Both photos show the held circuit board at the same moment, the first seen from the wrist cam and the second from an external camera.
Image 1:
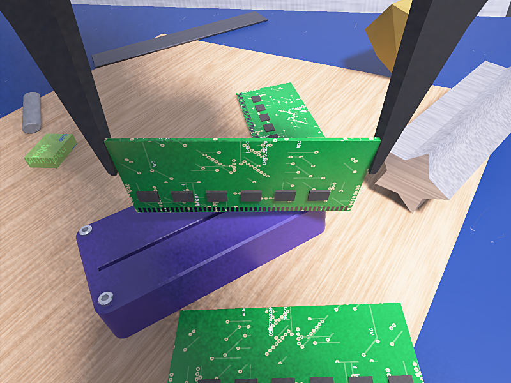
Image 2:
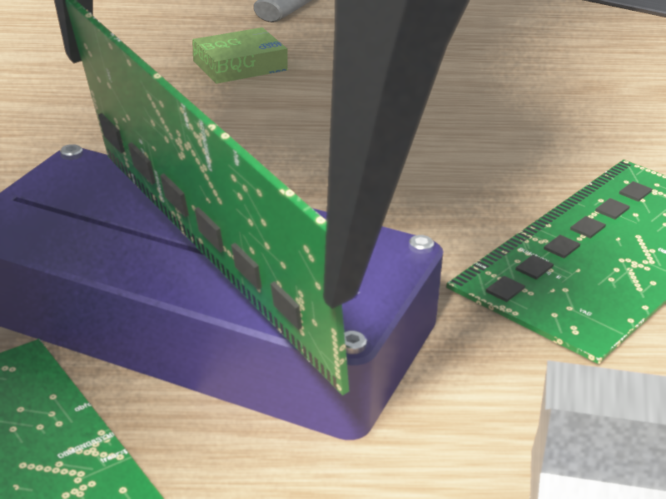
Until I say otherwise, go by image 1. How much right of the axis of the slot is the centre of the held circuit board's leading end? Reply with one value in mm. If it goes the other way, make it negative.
21
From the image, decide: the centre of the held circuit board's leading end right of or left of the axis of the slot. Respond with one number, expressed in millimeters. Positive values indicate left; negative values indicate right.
-21
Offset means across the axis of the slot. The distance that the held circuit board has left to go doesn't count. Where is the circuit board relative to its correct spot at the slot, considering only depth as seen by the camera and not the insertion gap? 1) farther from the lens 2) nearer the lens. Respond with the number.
2
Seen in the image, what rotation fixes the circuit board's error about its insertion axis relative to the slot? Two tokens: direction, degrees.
anticlockwise 29
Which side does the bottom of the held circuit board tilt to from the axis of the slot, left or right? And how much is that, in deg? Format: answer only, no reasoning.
4° left
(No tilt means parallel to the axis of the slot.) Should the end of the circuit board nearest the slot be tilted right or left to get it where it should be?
right
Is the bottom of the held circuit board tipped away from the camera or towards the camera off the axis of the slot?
Away
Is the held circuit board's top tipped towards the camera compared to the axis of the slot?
Yes
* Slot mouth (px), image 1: (198, 222)
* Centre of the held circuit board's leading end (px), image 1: (244, 210)
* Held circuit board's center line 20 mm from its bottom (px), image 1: (244, 183)
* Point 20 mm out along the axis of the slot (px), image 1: (189, 191)
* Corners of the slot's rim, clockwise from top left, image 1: (102, 265), (279, 182), (281, 184), (103, 268)
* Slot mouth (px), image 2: (175, 243)
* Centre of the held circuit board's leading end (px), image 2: (215, 262)
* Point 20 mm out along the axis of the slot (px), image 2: (171, 171)
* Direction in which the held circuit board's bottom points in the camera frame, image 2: [0.06, 0.69, 0.72]
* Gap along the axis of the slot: 8 mm
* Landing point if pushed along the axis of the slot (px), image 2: (216, 292)
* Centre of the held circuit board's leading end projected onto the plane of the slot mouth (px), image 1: (246, 222)
